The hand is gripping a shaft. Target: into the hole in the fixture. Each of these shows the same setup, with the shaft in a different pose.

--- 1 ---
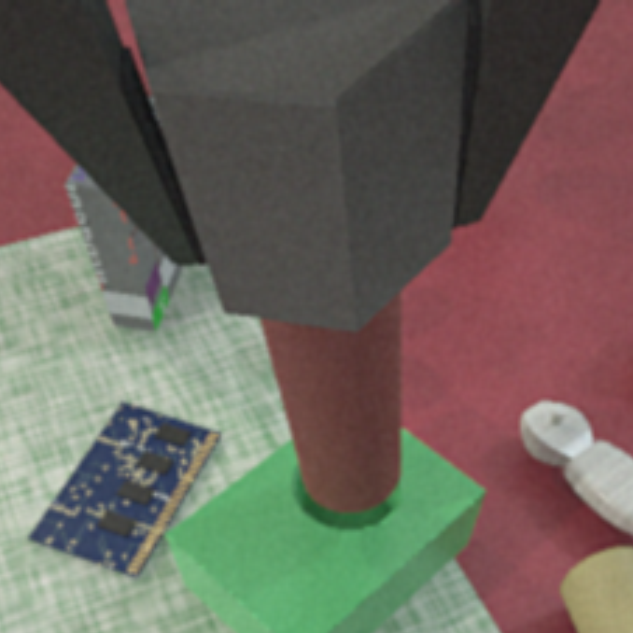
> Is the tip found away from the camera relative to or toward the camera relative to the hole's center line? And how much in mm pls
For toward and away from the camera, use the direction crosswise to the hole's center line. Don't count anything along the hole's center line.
toward, 5.9 mm
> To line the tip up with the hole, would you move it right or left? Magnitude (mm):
left, 0.5 mm
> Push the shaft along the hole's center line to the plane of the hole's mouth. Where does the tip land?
(349, 499)

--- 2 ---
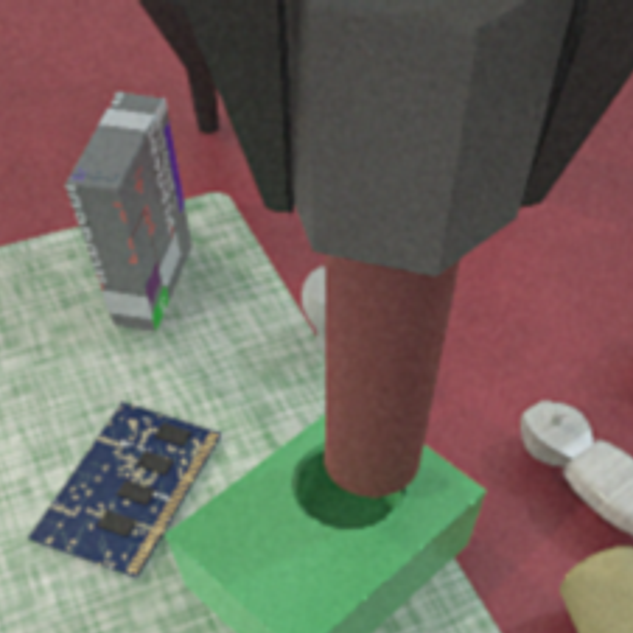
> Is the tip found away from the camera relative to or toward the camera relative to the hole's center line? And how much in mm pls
away, 3.6 mm
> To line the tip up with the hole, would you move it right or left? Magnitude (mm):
left, 6.5 mm
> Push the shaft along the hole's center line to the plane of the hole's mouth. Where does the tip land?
(370, 475)

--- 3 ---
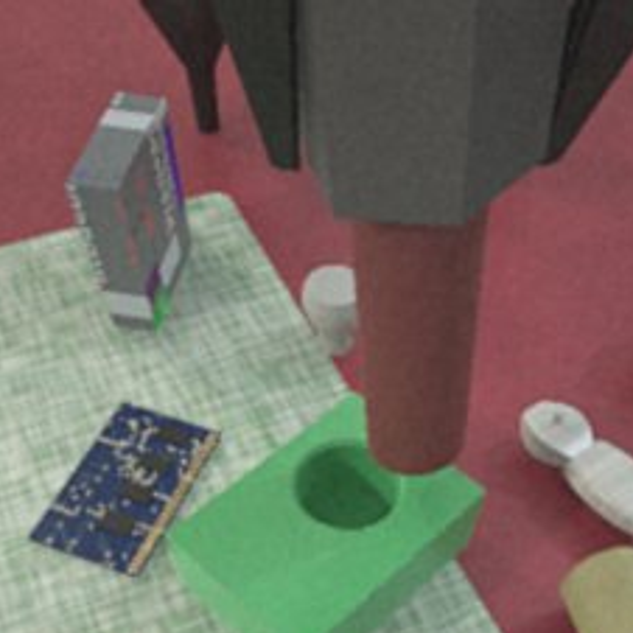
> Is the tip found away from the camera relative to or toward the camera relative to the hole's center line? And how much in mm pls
away, 8.0 mm
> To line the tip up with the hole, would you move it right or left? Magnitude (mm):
left, 18.2 mm
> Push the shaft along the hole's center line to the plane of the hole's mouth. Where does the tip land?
(410, 468)

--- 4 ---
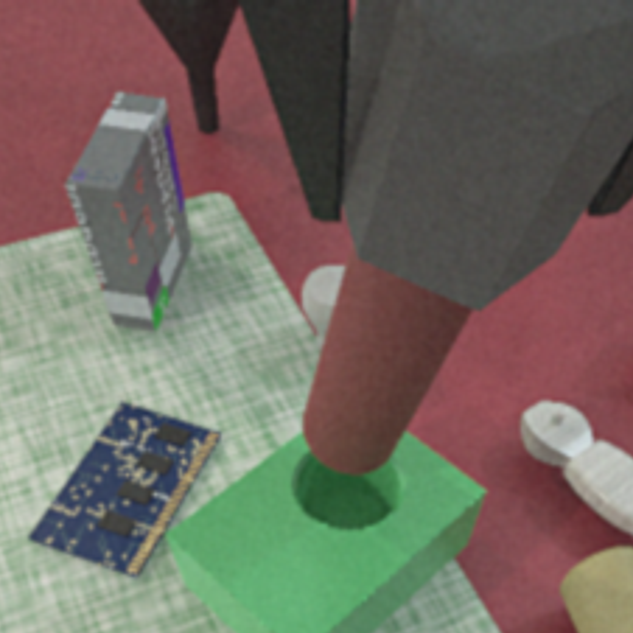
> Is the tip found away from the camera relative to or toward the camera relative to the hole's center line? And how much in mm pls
away, 8.0 mm
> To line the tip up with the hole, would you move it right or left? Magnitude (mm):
right, 0.5 mm
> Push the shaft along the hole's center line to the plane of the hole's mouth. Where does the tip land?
(348, 462)

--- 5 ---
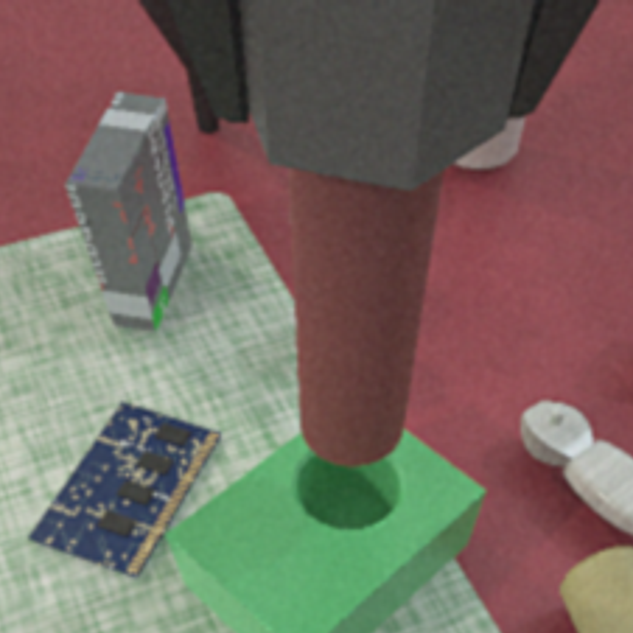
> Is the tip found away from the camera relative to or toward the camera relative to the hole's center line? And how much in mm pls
away, 0.6 mm
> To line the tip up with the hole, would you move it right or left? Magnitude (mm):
0.0 mm
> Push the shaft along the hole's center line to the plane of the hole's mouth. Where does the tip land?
(349, 481)

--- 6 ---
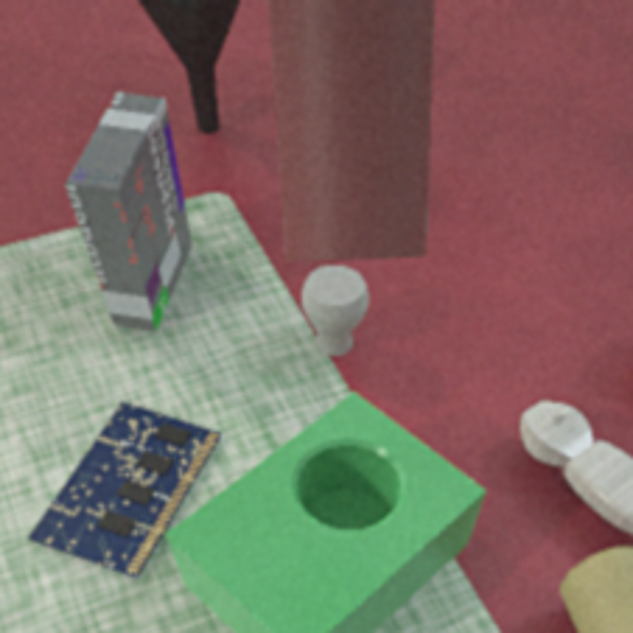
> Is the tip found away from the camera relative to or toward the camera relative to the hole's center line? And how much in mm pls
toward, 2.6 mm
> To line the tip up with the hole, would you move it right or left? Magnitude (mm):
right, 1.0 mm
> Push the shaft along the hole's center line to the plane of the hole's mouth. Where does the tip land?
(345, 489)

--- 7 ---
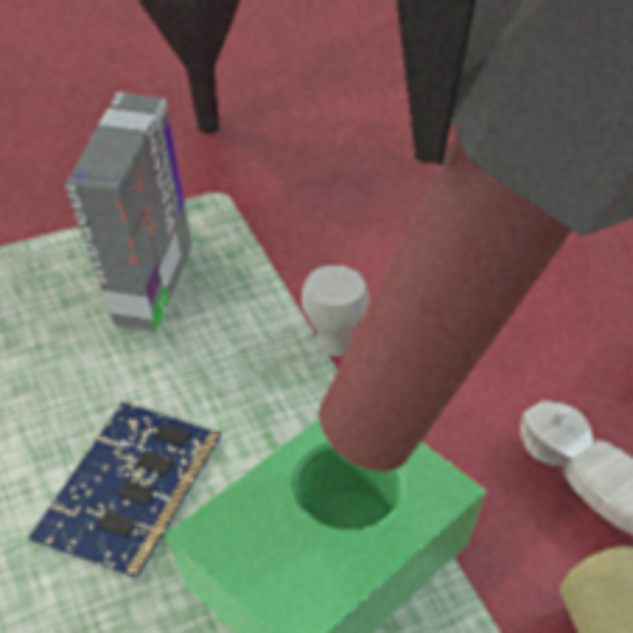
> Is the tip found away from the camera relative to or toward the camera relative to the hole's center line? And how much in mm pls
away, 1.0 mm
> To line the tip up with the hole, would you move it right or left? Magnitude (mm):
left, 4.0 mm
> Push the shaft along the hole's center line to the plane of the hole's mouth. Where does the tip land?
(362, 481)

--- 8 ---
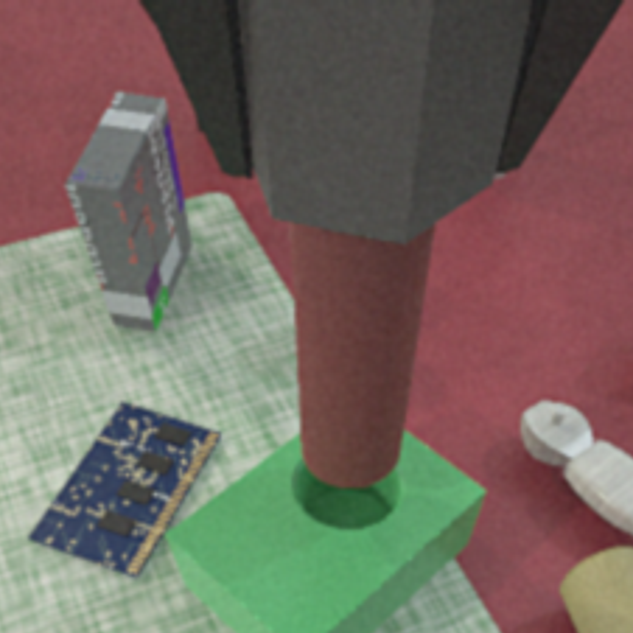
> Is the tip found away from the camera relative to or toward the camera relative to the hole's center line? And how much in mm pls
0.0 mm
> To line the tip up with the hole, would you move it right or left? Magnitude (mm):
0.0 mm
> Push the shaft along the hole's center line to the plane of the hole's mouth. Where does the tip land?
(349, 483)
